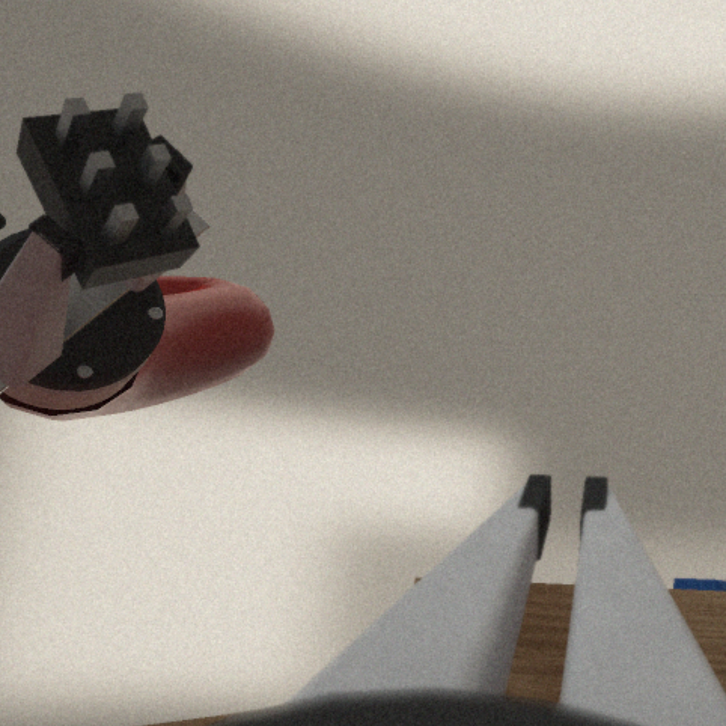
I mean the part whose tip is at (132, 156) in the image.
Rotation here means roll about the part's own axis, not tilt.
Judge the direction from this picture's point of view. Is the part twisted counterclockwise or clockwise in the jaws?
Clockwise
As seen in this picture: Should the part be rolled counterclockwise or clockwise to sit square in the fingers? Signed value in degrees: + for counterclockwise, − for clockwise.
24.8
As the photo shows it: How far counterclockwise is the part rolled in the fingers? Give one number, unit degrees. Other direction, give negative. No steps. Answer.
-24.8
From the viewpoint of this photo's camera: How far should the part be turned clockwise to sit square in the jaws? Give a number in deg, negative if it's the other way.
-24.8
